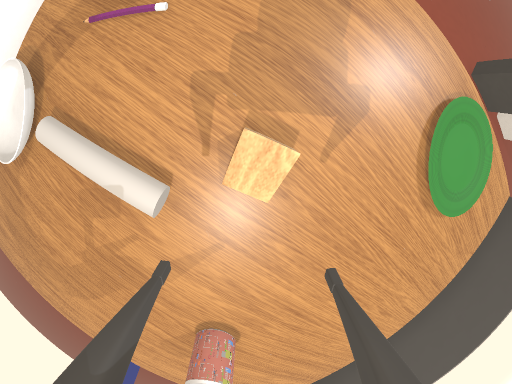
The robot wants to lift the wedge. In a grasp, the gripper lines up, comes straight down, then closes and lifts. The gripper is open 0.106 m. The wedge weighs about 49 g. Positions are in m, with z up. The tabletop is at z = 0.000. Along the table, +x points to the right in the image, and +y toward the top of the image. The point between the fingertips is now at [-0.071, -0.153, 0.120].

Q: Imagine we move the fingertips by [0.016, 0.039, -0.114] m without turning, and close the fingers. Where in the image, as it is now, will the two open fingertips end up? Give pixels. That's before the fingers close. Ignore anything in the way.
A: [216, 171] and [313, 176]

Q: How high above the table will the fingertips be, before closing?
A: 0.006 m

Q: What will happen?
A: It's held firmly, and lifts cleanly.
